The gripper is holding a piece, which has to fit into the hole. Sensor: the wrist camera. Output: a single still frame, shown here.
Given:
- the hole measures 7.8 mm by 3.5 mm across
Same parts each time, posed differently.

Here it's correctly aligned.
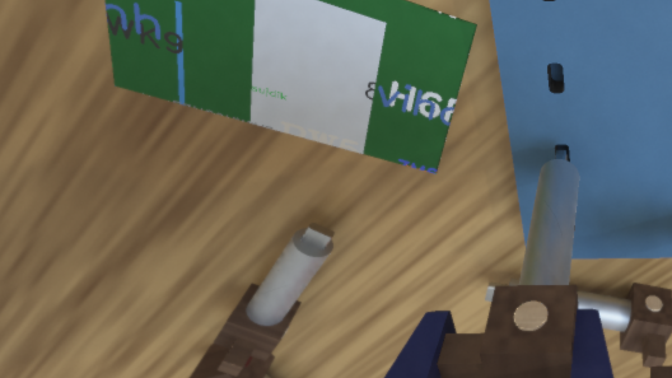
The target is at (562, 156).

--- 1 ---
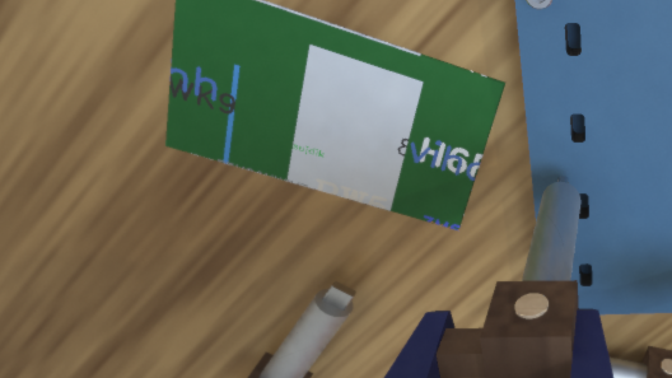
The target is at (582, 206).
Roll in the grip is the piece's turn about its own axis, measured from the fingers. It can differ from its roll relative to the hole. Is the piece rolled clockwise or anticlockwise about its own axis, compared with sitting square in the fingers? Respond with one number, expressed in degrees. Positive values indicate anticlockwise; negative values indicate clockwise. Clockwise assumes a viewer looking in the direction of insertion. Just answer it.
0

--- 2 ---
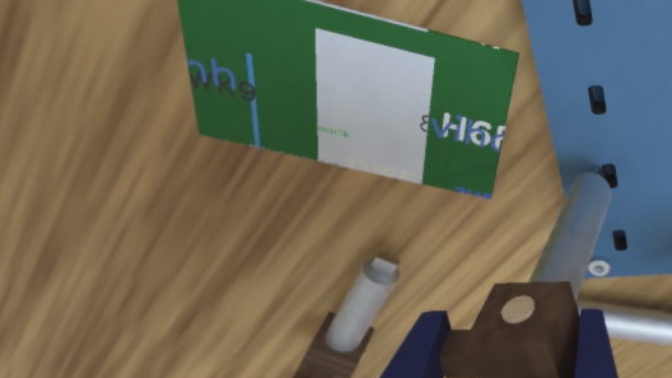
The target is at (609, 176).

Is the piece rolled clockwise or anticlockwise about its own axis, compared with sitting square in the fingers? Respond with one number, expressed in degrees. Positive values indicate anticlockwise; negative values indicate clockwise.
11

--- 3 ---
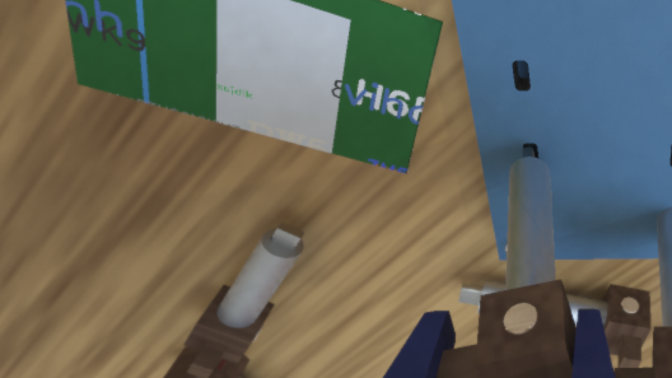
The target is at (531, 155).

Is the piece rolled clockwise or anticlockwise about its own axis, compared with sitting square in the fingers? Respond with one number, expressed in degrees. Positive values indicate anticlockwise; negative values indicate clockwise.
7

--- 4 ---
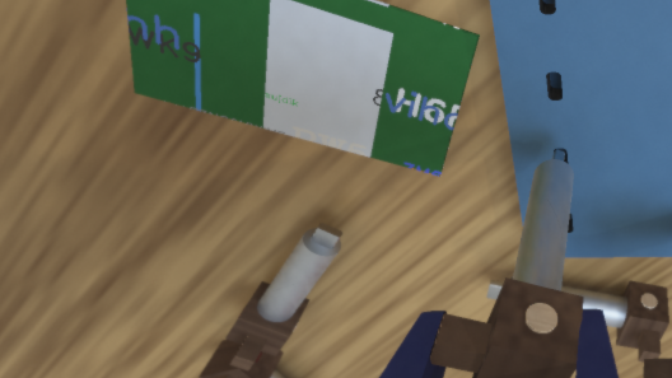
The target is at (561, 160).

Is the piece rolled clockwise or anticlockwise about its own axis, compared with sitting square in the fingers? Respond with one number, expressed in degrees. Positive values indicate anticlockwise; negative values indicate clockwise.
-22

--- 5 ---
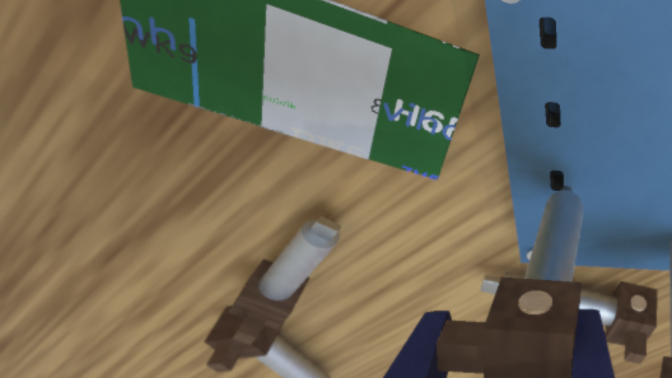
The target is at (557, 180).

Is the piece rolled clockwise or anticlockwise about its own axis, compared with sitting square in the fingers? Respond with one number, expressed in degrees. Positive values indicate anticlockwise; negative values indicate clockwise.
-5

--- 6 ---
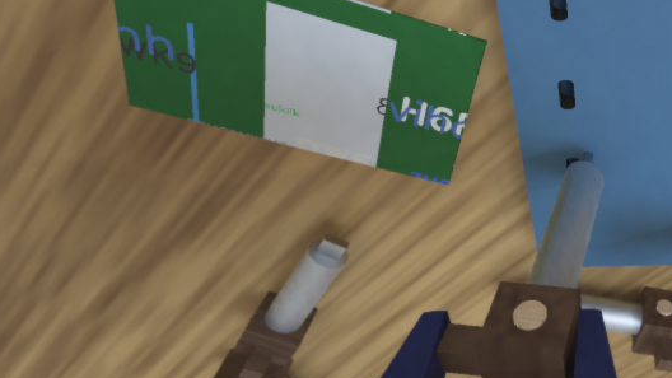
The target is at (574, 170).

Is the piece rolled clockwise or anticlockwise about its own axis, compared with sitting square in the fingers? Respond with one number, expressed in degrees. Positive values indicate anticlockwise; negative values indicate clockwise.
0

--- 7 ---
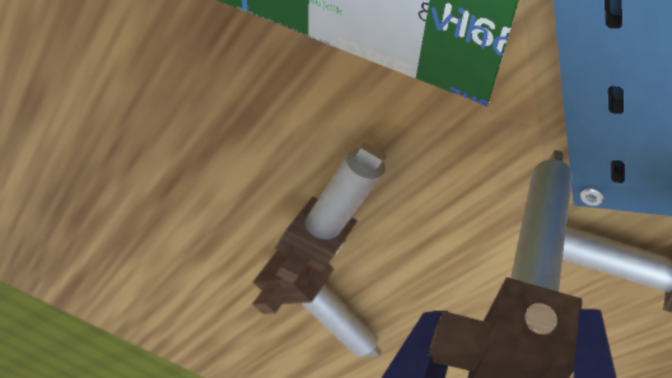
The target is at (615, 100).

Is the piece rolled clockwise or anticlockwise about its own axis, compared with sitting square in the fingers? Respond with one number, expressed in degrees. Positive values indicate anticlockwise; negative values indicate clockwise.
-25
